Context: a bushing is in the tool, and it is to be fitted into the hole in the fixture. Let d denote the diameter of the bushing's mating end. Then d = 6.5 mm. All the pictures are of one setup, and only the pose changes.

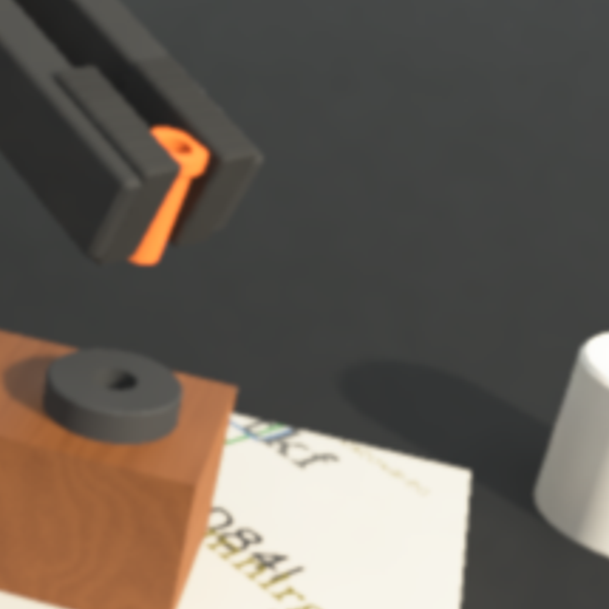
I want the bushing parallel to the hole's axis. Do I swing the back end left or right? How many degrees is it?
Left, 10°

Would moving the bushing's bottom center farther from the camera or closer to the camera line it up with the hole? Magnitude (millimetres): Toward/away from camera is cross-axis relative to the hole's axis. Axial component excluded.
Closer, 2.1 mm

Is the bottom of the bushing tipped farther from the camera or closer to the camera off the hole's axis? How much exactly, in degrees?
Farther, 8°

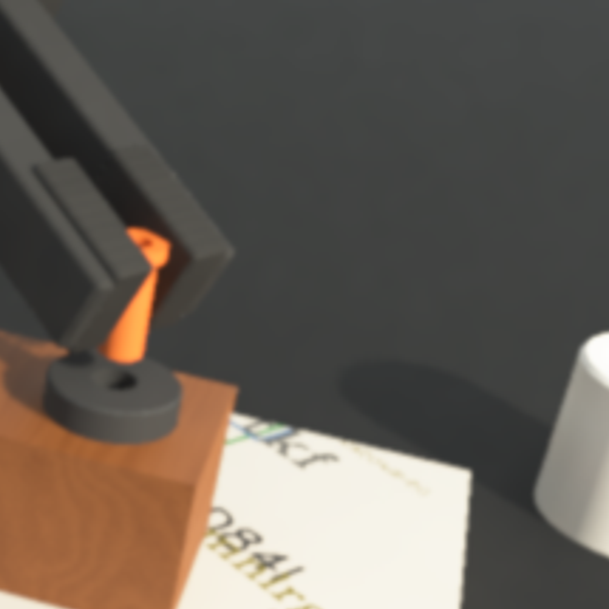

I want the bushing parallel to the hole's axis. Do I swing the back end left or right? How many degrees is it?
0°

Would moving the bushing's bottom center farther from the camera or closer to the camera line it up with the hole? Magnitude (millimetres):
Farther, 0.1 mm

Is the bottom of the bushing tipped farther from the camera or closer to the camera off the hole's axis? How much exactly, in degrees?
0°

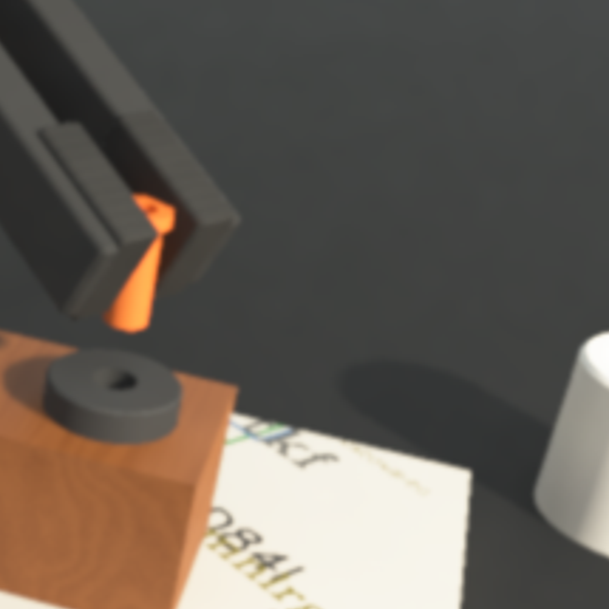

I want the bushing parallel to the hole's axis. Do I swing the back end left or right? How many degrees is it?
0°

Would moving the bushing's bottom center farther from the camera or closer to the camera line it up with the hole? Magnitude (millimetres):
0.0 mm

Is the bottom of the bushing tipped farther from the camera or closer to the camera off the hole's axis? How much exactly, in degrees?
0°
